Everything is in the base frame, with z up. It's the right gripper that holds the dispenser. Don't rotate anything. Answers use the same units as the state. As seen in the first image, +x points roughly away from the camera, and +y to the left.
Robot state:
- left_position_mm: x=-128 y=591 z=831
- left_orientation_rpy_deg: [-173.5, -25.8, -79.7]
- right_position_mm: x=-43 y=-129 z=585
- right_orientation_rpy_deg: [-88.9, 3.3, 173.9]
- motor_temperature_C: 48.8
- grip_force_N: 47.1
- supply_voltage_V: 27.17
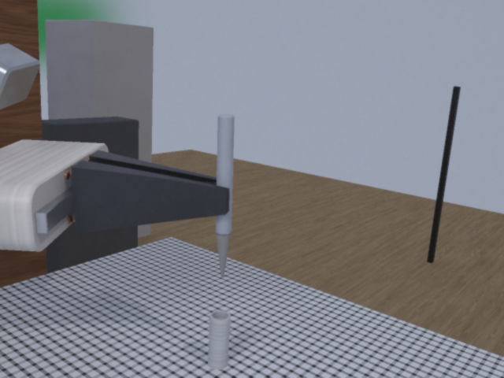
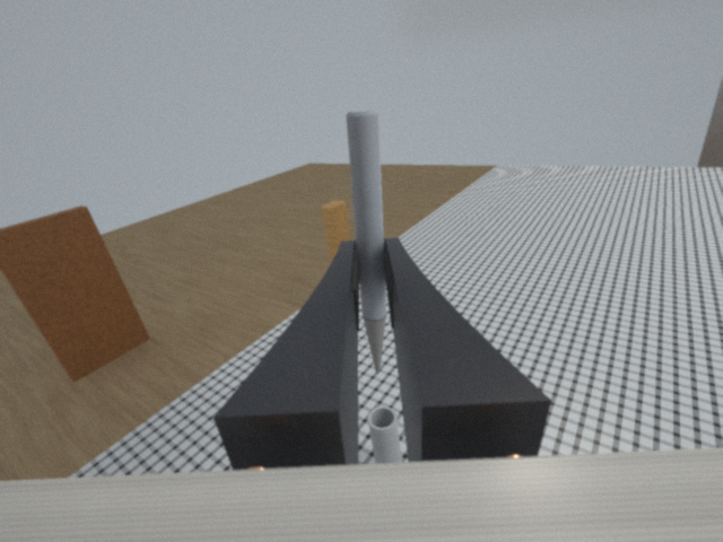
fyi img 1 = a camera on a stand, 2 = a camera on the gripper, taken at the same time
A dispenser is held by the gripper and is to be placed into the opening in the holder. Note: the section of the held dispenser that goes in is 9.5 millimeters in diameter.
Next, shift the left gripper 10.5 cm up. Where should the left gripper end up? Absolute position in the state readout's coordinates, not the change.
x=-128 y=591 z=936
